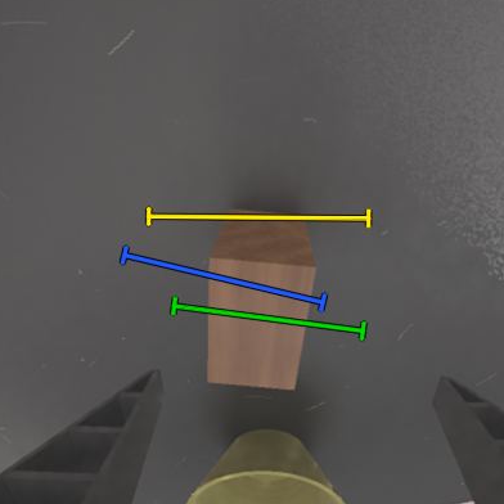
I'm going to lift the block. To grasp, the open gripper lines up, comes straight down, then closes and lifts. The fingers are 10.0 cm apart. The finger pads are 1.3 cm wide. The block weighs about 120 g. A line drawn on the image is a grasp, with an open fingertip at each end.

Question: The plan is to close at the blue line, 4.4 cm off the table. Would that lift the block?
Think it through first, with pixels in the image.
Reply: Open fingertips: (124, 255) and (322, 302)
Way in: clear.
The fingers overlap it by 2.4 cm from their tips.
Width at the pads: 4.5 cm
Once gripped, the pads press on it about 10° from head-on.
Weight: about 120 g
Center of mass: (259, 292), 0.9 cm horizontally from the middle of where it's gripped
The pads can hold that.
Answer: Yes
